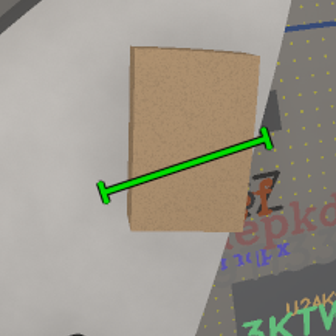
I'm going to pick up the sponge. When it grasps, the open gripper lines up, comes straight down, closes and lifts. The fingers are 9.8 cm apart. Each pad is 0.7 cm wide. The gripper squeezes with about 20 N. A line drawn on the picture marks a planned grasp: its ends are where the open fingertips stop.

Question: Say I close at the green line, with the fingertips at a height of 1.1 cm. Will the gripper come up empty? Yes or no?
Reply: No
